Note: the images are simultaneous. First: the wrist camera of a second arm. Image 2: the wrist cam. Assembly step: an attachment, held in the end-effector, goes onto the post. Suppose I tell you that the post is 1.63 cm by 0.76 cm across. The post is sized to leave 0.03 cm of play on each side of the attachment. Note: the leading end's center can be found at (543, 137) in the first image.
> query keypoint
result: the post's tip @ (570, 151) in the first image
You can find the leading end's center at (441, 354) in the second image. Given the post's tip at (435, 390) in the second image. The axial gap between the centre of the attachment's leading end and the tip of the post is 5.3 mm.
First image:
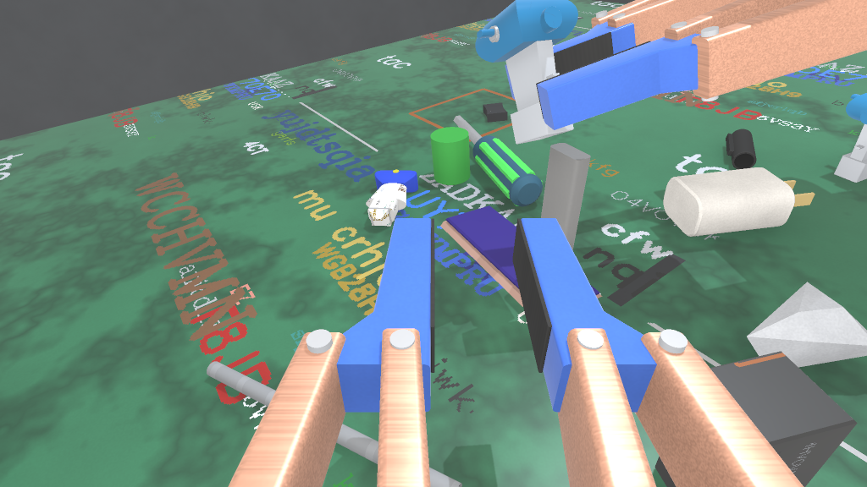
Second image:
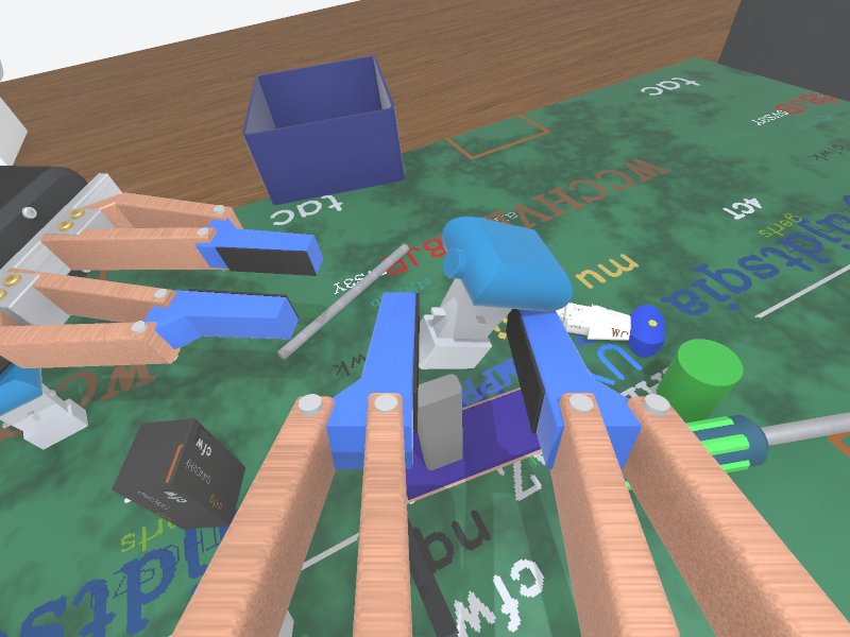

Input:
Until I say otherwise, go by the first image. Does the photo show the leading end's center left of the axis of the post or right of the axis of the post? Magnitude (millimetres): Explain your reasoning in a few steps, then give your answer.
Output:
Leading end at (543, 137), post at (570, 151)
Gap along the axis ≈ 5.3 mm
Pushed straight on, it lands at (542, 150)
Its miss has a component of 27.8 px left
Scale that way ≈ 2.71 px/mm
Offset = 27.8 / 2.71 = 10.3 mm
Answer: Left, 10.3 mm
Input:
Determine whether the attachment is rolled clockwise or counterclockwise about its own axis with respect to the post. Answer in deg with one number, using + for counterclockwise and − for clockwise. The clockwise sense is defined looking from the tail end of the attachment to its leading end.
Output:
-1
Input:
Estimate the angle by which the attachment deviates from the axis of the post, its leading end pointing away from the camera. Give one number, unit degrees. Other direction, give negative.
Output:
-24
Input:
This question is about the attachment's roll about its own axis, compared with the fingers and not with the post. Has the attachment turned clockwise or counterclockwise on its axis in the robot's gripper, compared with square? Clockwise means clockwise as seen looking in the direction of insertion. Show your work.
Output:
Across its leading end, its midline runs from (530, 139) to (556, 134)
Square in the fingers, that would run from (528, 140) to (559, 133)
So it's rolled about 19° counterclockwise
Answer: Counterclockwise
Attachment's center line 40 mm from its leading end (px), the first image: (523, 28)
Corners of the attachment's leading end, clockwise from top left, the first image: (515, 144), (547, 134), (574, 129), (540, 139)
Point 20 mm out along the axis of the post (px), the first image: (578, 98)
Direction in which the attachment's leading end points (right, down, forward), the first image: [0.21, 0.97, 0.12]
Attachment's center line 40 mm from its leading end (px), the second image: (508, 262)
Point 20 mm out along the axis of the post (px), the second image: (431, 356)
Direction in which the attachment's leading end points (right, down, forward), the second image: [-0.41, 0.66, 0.63]
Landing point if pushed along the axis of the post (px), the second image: (442, 362)
